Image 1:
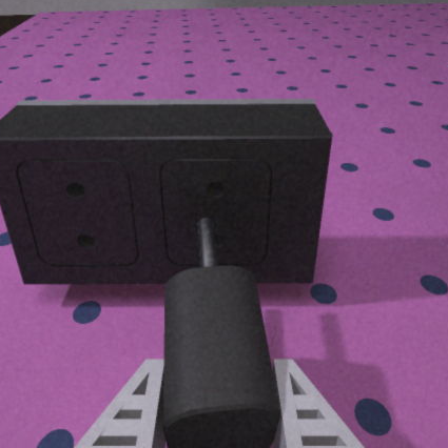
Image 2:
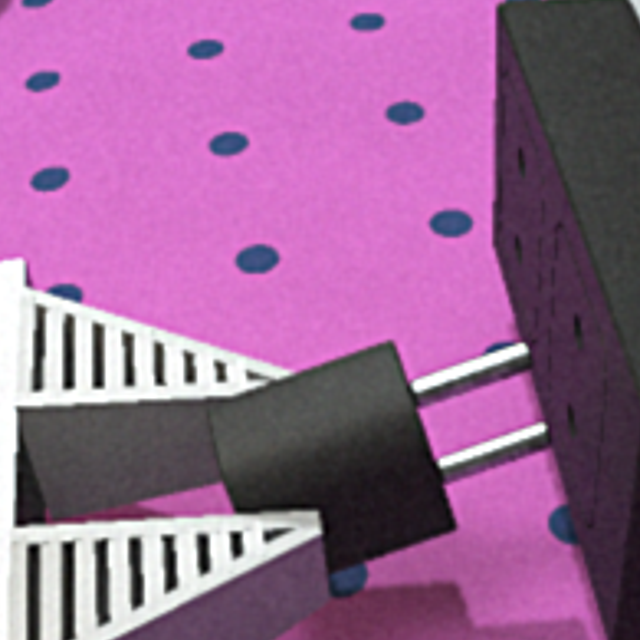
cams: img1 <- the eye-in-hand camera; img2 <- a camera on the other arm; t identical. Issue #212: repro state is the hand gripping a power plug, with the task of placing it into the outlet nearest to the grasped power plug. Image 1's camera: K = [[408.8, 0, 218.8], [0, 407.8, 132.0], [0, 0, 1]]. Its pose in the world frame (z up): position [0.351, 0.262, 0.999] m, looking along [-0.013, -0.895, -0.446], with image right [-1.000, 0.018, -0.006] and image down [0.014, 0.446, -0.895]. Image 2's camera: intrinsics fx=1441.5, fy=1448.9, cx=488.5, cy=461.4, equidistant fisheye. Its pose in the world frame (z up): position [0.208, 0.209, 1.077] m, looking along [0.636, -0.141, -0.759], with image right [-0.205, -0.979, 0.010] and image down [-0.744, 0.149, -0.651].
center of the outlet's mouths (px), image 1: (216, 216)
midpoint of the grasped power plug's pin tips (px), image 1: (205, 242)
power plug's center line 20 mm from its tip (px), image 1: (211, 307)
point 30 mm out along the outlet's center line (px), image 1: (215, 297)
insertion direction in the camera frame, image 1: [0.00, -0.45, 0.89]
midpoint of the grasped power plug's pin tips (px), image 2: (539, 396)
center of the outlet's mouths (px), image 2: (574, 377)
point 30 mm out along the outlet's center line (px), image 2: (375, 404)
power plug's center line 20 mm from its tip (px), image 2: (416, 439)
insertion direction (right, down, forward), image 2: [0.98, -0.14, 0.13]
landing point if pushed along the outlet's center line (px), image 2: (567, 392)
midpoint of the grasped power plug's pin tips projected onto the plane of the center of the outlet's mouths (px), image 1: (206, 232)
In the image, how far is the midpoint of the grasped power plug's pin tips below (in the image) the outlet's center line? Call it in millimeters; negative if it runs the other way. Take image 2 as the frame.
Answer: 2
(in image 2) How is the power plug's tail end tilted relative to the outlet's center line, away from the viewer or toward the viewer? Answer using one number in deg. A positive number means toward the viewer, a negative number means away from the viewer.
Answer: -5
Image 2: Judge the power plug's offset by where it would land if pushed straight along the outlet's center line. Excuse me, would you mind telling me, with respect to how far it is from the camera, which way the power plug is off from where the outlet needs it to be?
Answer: Too far from the camera
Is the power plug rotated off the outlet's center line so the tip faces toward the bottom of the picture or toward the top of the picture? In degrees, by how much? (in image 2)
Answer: 12 degrees up
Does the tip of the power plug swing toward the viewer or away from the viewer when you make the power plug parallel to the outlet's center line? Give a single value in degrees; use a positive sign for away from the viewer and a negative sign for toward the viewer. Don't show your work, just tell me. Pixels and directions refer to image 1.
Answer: 11
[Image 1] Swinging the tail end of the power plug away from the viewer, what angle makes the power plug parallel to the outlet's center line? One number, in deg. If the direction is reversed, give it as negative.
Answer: -11
